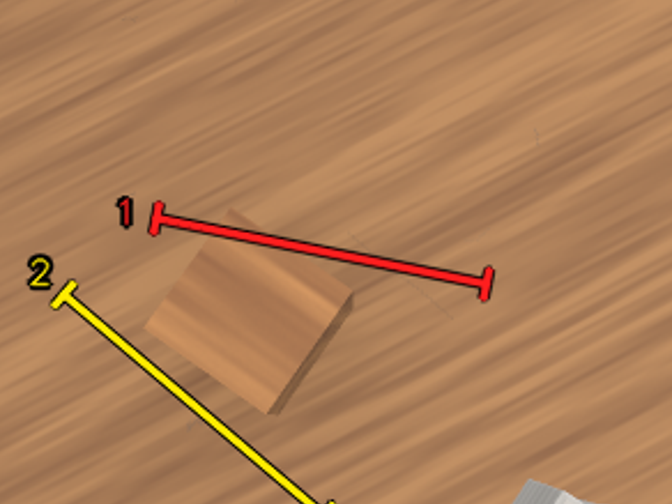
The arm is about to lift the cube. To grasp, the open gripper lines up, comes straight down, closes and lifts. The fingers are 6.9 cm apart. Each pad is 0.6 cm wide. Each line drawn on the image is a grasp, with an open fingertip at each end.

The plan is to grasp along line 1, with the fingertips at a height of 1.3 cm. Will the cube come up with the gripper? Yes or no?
No
